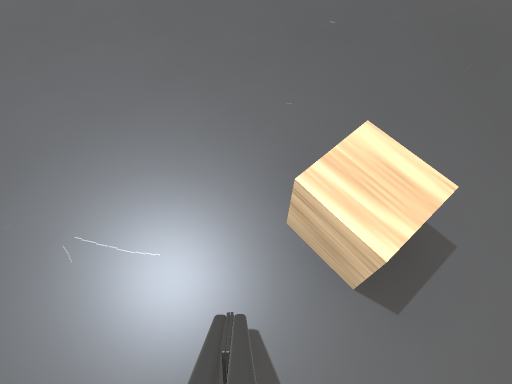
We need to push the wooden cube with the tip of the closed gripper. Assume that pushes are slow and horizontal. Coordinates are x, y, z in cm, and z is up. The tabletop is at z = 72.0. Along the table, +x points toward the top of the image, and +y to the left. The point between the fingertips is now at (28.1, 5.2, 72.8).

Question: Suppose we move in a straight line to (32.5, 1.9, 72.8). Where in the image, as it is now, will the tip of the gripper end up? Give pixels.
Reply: (312, 218)

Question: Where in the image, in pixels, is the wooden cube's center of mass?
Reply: (360, 207)

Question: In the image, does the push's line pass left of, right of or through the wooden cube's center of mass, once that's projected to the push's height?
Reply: Left of it

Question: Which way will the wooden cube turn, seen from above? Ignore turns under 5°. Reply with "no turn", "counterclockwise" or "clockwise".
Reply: clockwise
